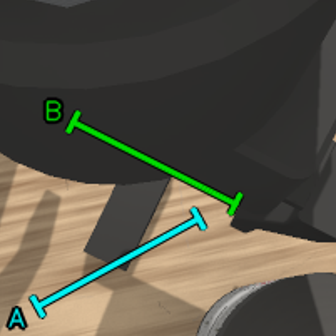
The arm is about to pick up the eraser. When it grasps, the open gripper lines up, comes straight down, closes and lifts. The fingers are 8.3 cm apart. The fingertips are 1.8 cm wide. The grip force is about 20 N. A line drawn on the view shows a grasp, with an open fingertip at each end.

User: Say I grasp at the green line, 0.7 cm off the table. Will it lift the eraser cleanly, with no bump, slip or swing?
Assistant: Yes
